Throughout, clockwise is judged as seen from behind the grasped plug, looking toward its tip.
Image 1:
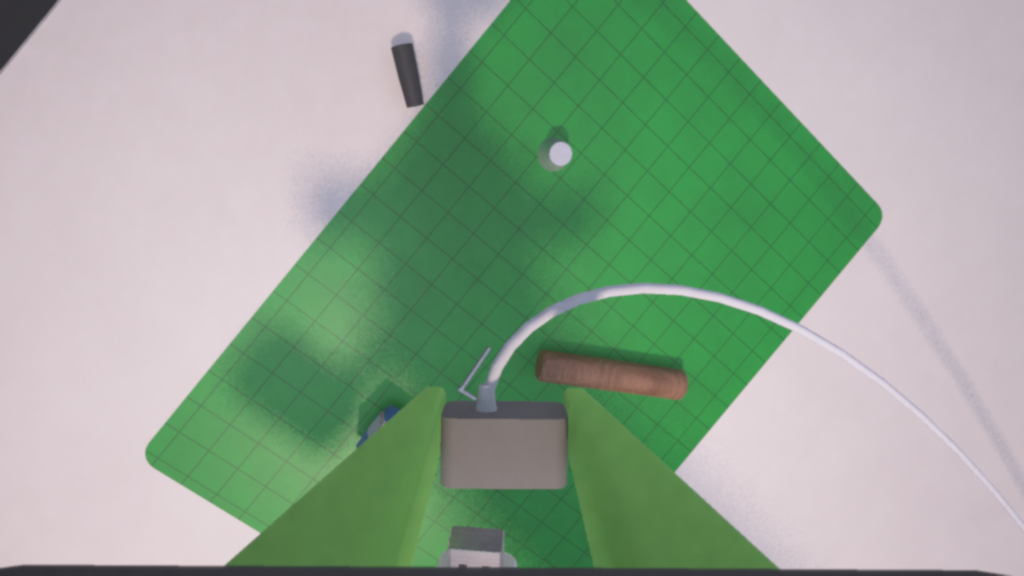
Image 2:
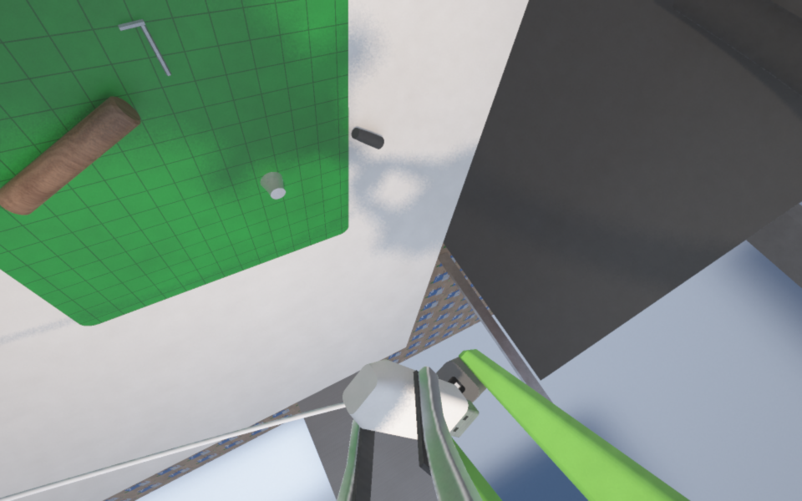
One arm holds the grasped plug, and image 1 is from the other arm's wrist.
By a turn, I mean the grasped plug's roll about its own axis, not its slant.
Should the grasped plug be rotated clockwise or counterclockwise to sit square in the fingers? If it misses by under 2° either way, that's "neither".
clockwise
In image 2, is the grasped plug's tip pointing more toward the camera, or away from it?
away
